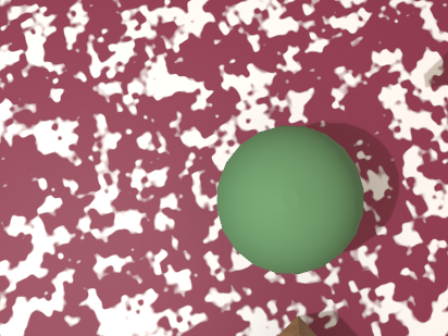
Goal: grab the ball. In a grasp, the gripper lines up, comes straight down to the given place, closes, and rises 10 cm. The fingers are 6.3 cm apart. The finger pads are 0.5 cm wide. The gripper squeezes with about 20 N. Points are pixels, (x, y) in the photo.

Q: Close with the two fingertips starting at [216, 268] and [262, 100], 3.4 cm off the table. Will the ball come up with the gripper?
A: No.
